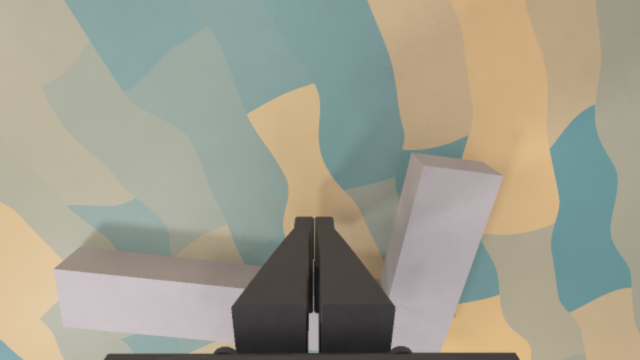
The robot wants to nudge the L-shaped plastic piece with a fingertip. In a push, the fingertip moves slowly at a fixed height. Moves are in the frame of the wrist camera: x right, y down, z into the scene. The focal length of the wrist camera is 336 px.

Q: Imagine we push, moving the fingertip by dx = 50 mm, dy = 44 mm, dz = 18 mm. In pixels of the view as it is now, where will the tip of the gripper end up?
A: [427, 328]

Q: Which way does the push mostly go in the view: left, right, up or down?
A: right

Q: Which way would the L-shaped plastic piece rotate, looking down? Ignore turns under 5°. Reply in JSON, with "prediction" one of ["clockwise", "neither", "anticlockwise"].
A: {"prediction": "clockwise"}

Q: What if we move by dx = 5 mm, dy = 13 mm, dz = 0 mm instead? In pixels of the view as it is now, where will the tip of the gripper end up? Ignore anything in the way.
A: [327, 269]
